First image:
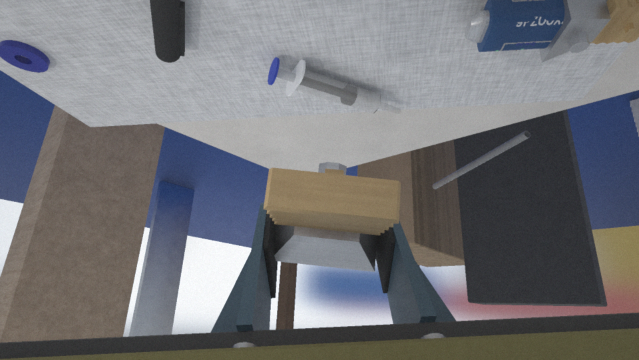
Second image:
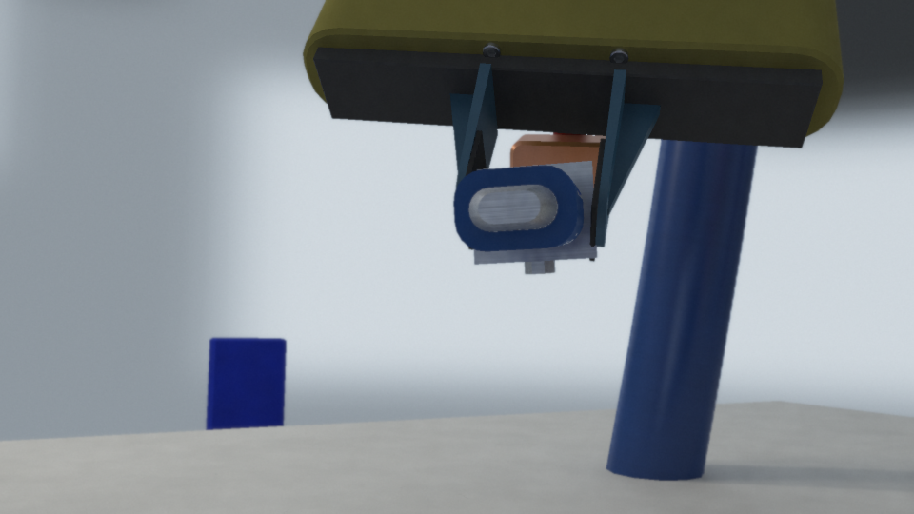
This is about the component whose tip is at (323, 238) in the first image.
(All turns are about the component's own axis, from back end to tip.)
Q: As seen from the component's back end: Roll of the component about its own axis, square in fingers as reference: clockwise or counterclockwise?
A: Clockwise
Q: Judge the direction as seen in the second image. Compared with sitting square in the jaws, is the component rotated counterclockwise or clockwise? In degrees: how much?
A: Counterclockwise, 8°
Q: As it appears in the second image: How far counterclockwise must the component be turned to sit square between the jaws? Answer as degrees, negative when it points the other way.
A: -8
